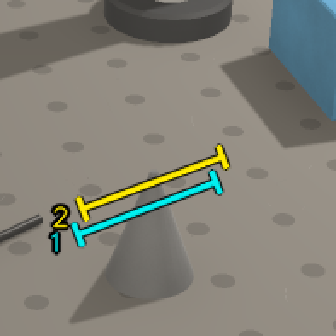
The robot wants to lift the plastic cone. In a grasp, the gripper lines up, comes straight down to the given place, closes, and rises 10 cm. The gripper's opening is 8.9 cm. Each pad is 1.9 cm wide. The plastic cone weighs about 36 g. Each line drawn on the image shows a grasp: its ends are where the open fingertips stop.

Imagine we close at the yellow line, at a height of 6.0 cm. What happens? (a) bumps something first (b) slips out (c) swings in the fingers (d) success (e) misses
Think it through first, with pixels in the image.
Open fingertips: [82, 208] and [222, 157]
Way in: clear.
The fingers overlap it by 0.4 cm from their tips.
Width at the pads: 0.5 cm
Once gripped, the pads press on it about 20° from head-on.
Weight: about 36 g
Center of mass: [150, 246], 0.0 cm horizontally from the middle of where it's gripped
The pads can hold that.
Answer: d
